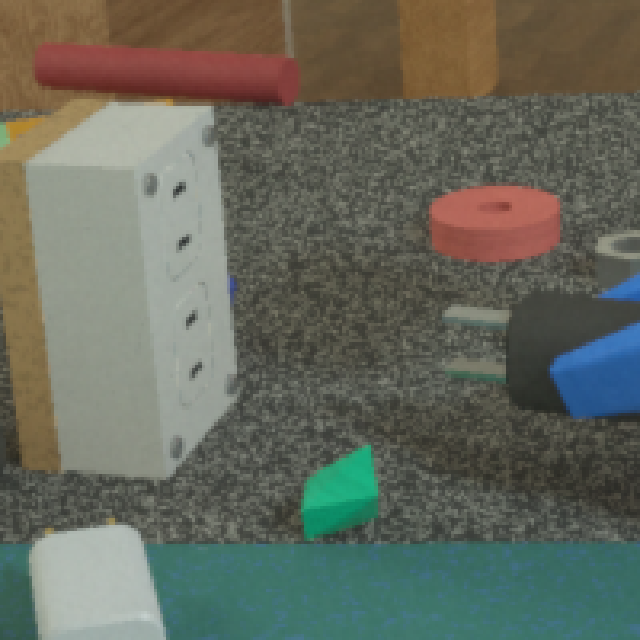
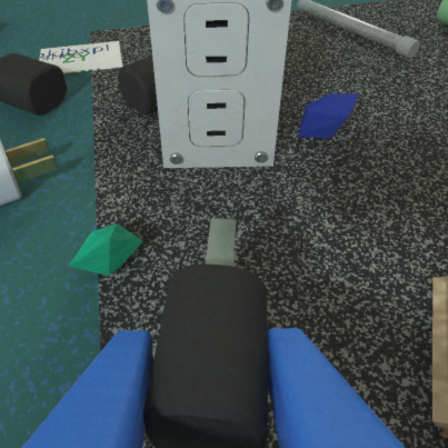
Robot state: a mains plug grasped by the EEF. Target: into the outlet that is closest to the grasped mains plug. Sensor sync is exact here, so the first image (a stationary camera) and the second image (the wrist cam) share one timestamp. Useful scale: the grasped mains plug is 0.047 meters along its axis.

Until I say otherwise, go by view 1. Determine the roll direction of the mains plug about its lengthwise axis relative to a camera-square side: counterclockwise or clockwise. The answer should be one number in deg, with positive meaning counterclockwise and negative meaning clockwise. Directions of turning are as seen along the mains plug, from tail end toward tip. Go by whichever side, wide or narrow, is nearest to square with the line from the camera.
+25
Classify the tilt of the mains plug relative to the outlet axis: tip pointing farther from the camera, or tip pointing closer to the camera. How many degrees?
farther, 6 degrees
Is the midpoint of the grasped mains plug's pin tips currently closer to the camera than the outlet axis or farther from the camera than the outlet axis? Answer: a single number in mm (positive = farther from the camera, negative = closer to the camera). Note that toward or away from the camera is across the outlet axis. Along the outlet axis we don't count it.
-2
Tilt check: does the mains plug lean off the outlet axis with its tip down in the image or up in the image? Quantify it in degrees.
up, 3 degrees
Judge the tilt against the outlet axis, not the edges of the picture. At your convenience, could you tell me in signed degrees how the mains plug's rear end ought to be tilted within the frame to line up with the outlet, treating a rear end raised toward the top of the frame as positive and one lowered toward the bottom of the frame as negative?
+3°
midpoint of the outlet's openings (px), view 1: (193, 344)
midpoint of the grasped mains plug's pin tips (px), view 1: (447, 340)
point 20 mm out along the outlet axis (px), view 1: (274, 350)
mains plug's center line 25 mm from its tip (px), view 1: (554, 352)
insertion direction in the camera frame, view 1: [-0.95, -0.04, 0.31]
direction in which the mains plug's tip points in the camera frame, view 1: [-0.91, -0.08, 0.42]
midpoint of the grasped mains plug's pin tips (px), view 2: (223, 236)
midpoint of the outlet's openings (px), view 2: (216, 119)
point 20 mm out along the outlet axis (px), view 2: (218, 153)
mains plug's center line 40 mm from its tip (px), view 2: (207, 398)
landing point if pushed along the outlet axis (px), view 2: (216, 107)
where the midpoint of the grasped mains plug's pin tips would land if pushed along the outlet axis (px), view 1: (191, 322)
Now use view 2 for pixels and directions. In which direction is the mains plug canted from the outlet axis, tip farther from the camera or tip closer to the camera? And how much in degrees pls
farther, 1 degree
